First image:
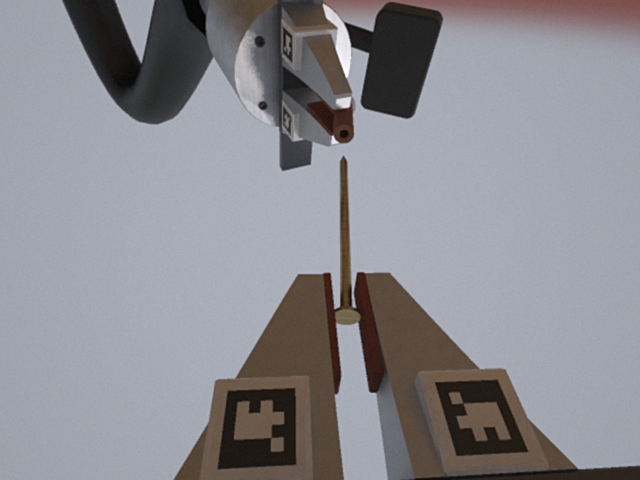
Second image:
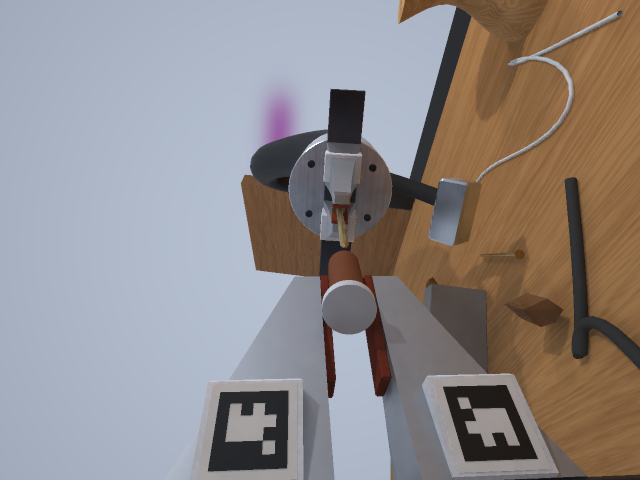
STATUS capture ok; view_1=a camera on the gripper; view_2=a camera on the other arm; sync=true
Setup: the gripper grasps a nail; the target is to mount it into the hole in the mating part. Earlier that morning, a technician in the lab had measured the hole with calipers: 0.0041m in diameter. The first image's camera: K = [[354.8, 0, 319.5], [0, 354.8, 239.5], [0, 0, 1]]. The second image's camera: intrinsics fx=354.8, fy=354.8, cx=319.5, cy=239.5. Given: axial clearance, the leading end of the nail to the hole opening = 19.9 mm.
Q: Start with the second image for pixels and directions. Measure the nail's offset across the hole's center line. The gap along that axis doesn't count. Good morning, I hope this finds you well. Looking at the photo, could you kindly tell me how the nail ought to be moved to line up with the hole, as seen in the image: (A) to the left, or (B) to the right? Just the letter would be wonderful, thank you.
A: A
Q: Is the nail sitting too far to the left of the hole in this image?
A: No
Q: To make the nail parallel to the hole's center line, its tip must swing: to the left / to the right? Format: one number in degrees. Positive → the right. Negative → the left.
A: 0
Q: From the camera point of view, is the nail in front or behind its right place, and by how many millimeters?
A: Behind, 0.7 mm
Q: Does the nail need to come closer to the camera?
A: Yes.
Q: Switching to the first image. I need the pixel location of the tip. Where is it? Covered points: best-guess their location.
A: (343, 156)
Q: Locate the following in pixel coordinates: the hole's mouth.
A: (343, 134)
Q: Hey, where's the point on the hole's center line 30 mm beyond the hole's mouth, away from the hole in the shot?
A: (344, 173)
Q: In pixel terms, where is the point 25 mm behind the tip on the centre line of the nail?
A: (344, 194)
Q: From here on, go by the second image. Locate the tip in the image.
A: (344, 247)
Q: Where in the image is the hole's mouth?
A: (343, 265)
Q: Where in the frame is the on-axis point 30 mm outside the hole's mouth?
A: (340, 238)
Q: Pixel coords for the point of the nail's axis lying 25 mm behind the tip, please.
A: (342, 230)
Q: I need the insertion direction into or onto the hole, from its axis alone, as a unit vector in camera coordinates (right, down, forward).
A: [-0.02, 0.27, -0.96]
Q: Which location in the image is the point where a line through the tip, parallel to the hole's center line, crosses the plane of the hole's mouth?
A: (347, 266)
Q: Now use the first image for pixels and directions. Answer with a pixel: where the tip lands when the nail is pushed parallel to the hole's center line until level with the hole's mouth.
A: (343, 131)
